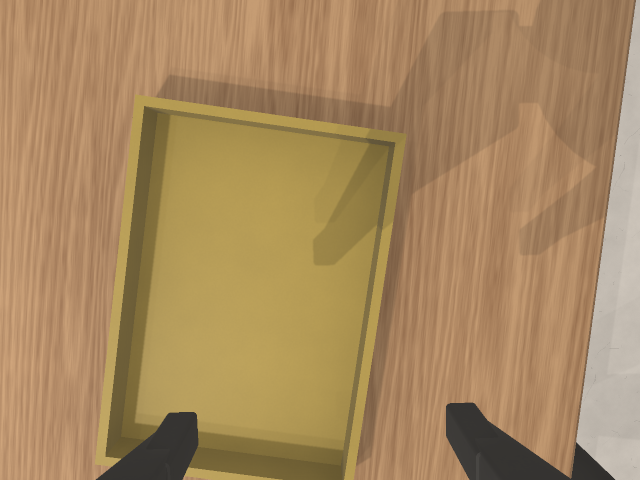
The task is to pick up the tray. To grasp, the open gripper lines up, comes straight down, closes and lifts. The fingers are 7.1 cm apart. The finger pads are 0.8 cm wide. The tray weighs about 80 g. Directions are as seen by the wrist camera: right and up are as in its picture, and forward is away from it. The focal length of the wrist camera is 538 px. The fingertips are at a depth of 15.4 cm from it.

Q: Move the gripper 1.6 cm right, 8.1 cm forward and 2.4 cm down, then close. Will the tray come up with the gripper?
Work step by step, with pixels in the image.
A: Open fingertips: (276, 420) and (438, 414)
Their height above the table: 1.4 cm
Way in: clear.
The fingers overlap it by 0.8 cm from their tips.
Width at the pads: 0.4 cm
Once gripped, the pads press on it head-on.
Weight: about 80 g
Center of mass: (251, 296), 6.9 cm horizontally from the middle of where it's gripped
The pads can hold that.
Answer: Yes
